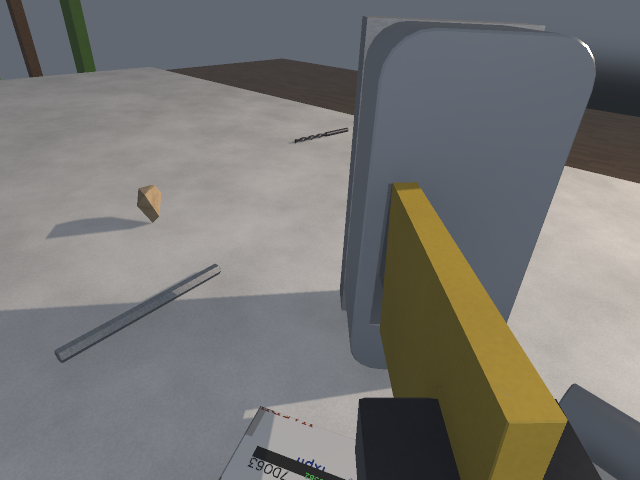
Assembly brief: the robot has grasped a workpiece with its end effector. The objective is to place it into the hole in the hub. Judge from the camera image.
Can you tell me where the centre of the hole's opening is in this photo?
x=390, y=262

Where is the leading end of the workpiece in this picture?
x=396, y=263

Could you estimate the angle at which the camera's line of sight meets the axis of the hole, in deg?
36

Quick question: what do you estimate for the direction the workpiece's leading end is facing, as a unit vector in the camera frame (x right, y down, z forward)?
[-0.01, -0.47, 0.88]

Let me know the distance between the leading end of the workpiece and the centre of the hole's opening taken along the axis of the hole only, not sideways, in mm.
4.2

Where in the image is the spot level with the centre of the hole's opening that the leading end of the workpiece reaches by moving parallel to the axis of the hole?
x=393, y=255

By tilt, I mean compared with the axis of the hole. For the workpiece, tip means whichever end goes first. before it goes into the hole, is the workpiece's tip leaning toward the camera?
no

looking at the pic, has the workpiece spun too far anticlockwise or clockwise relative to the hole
anticlockwise

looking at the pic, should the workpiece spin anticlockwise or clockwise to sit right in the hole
clockwise

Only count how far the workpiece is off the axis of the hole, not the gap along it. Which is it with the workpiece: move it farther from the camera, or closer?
Move it farther from the camera, 2.0 mm.

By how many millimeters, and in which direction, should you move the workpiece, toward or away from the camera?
2.0 mm away from the camera
